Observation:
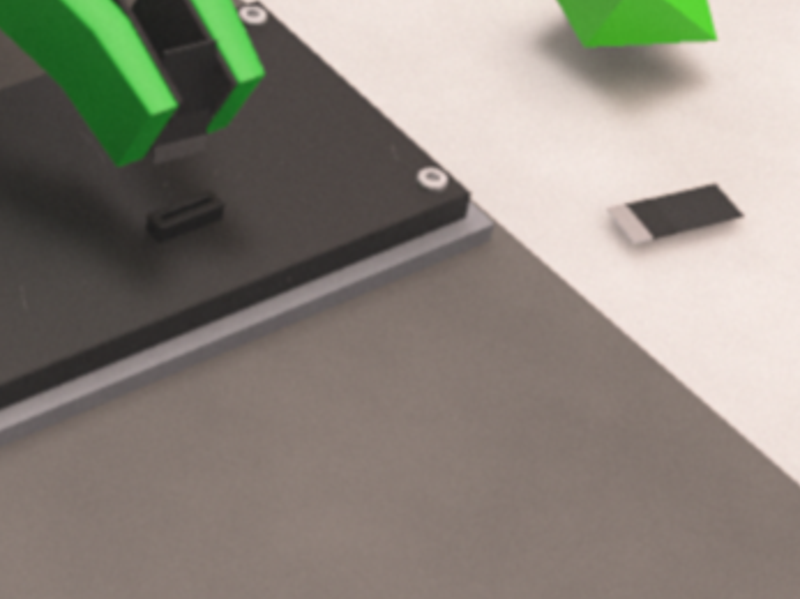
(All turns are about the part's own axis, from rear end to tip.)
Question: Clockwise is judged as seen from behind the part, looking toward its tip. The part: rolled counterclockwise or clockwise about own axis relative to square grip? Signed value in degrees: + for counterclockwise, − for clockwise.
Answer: -7.9
